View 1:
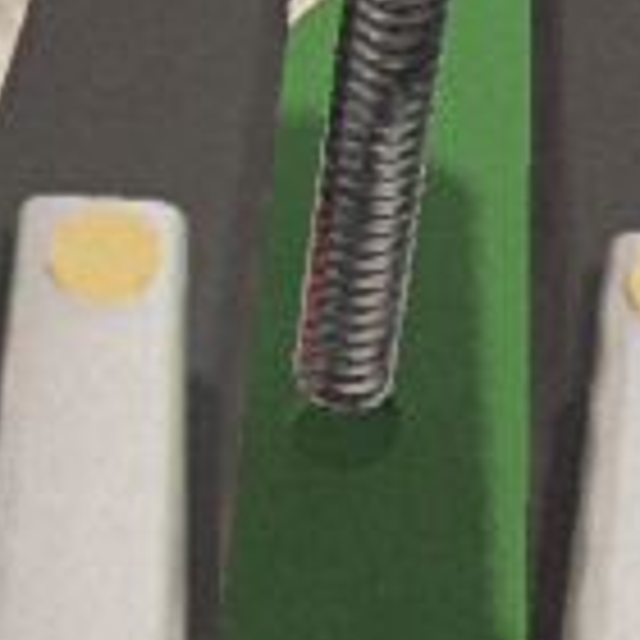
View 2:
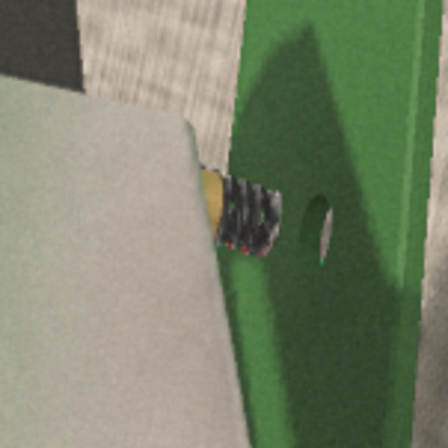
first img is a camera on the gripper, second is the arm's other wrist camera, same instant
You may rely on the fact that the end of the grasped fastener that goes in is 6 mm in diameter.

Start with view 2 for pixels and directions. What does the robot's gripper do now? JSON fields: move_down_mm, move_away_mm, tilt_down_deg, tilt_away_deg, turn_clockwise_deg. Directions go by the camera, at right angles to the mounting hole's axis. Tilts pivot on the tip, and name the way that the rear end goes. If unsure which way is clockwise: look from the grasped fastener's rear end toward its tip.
{"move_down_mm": -0.1, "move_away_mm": -0.2, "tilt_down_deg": 8, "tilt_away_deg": -3, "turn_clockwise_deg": 0}
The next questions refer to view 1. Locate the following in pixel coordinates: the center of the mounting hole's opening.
(344, 421)
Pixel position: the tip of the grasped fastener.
(342, 379)
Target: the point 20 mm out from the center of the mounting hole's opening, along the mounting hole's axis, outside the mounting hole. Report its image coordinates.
(355, 188)
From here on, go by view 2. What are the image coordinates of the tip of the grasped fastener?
(271, 226)
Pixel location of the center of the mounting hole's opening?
(314, 234)
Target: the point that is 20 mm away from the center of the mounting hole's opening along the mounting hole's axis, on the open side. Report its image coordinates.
(84, 184)
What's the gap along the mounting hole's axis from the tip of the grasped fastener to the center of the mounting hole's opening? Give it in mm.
3.7 mm
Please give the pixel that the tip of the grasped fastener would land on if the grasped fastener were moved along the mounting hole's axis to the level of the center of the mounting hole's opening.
(313, 235)
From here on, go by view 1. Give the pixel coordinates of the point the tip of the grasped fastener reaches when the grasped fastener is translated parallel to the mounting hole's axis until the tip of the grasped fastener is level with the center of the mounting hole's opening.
(340, 419)
